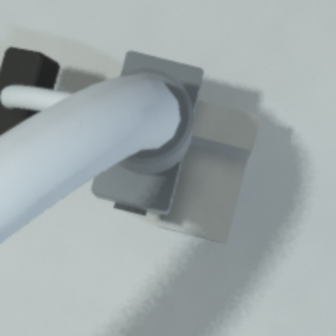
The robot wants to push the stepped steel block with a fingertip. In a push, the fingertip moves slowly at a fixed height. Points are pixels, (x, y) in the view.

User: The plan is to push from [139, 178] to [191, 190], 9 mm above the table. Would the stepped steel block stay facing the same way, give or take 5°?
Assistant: No.
